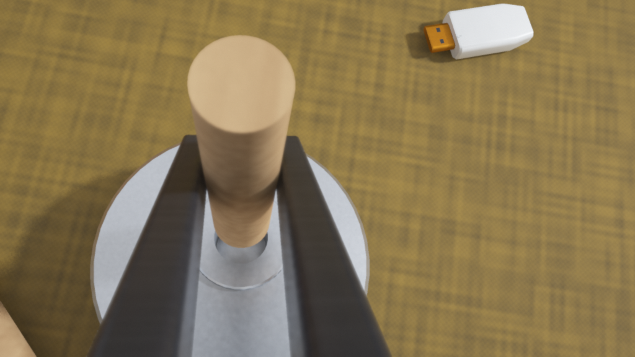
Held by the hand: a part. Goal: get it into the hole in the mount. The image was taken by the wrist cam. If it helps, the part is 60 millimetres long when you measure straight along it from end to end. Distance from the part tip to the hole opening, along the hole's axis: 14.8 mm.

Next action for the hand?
It's lined up and straight, so slide it straight in.
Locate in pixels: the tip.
(241, 220)
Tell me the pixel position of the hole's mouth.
(241, 237)
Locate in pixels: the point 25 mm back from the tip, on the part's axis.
(241, 182)
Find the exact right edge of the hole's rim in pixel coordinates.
(267, 237)
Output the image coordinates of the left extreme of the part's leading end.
(213, 219)
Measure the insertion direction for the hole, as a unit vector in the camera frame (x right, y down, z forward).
[-0.11, 0.30, 0.95]
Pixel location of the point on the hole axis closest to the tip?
(241, 221)
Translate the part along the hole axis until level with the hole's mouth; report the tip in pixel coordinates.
(241, 236)
